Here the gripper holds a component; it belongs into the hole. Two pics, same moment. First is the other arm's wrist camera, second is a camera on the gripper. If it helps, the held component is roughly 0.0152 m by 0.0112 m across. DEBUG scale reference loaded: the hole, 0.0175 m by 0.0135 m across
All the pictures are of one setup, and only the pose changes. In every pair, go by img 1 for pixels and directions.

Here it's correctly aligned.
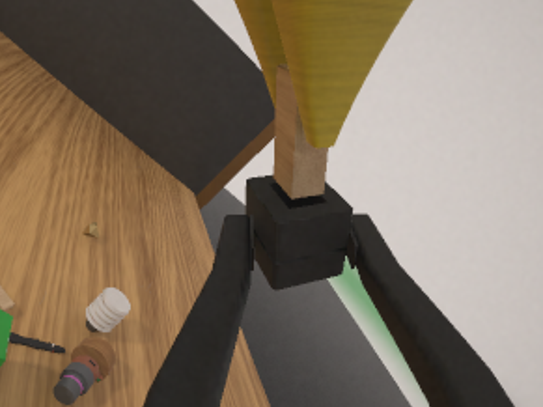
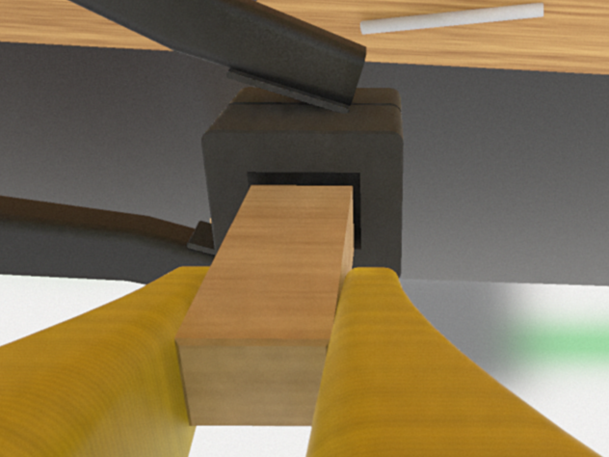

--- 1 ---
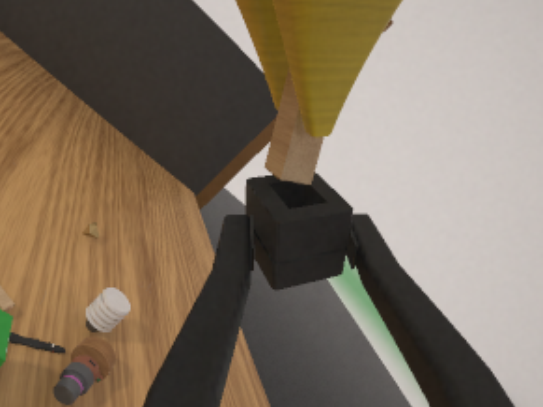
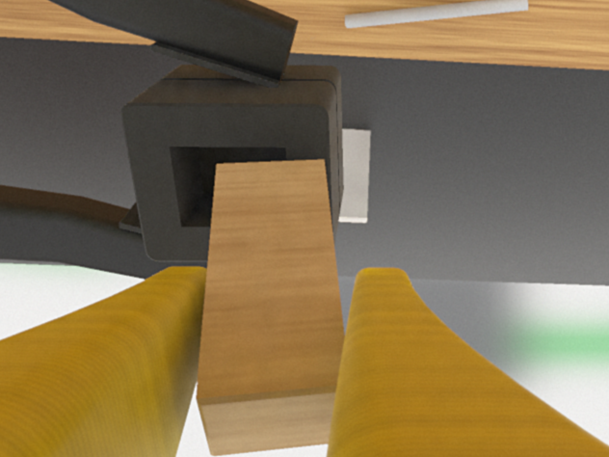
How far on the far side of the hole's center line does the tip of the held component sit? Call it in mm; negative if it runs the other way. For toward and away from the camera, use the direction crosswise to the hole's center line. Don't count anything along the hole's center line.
5.9
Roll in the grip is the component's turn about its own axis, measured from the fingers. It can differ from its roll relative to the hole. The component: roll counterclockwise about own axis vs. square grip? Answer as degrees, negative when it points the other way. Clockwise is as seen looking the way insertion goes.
-3
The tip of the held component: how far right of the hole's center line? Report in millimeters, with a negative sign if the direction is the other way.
-3.9
